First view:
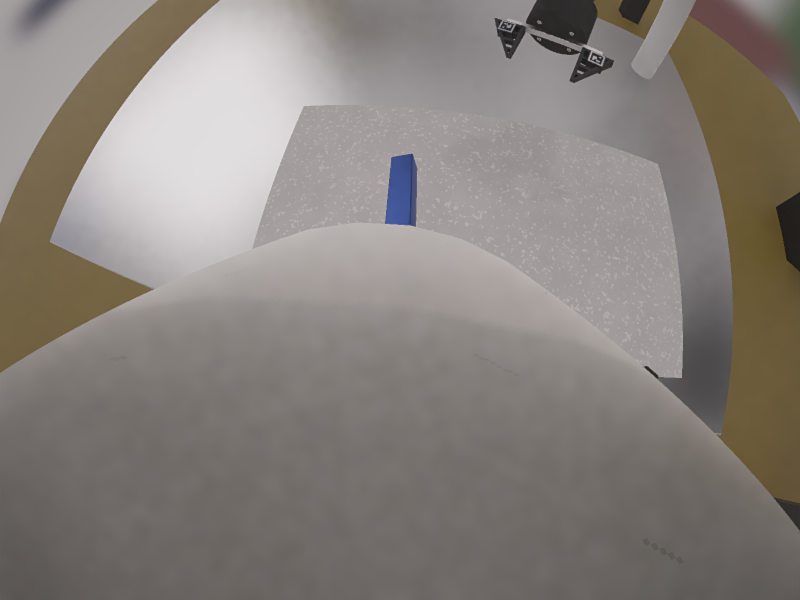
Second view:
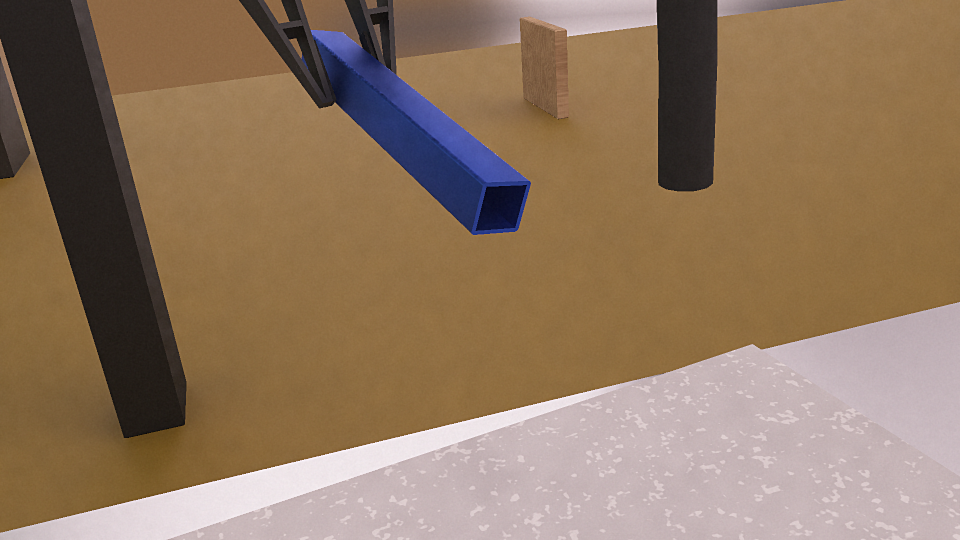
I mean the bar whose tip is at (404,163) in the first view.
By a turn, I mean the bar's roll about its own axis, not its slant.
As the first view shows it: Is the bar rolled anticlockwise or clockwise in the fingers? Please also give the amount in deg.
12 degrees anticlockwise
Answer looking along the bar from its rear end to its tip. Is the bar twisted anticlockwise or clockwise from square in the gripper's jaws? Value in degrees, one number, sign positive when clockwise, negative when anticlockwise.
-12
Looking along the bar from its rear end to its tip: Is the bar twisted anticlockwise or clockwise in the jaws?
anticlockwise
